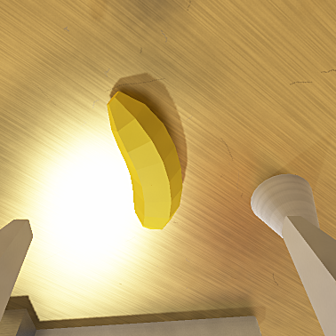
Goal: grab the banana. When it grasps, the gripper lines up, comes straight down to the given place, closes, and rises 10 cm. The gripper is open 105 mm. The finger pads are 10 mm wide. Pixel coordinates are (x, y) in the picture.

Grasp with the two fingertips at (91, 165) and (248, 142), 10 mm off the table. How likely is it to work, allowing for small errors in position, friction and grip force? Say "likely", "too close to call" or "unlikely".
likely
